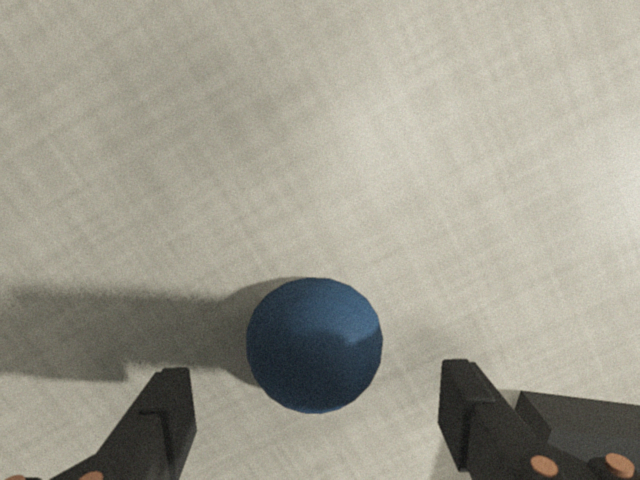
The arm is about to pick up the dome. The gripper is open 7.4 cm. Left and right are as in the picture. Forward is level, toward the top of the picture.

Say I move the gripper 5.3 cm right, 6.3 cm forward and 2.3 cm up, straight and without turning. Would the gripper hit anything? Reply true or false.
false
